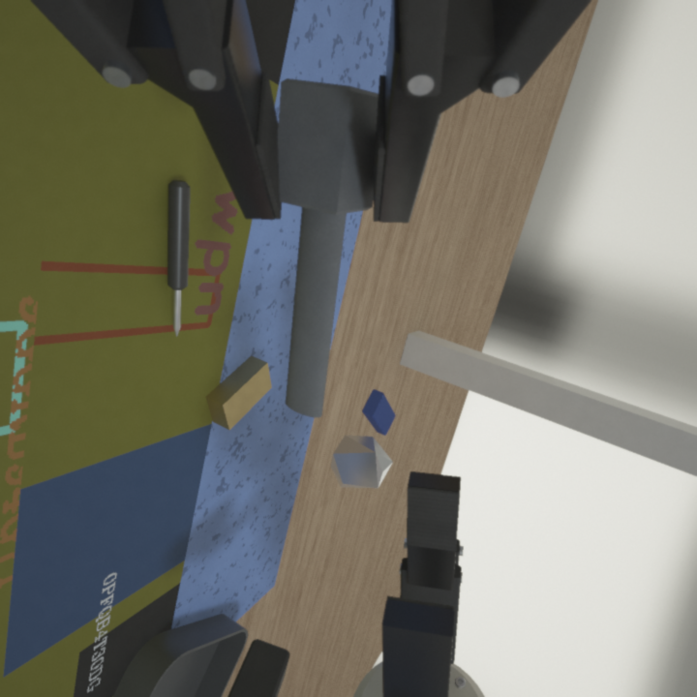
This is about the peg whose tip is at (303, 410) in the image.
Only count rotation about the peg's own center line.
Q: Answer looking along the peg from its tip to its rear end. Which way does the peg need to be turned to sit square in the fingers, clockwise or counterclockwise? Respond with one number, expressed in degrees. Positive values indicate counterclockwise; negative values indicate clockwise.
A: -28
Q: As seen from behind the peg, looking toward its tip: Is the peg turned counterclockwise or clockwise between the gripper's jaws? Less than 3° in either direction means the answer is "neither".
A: clockwise
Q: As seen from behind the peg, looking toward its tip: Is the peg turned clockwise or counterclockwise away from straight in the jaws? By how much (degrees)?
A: 28° clockwise
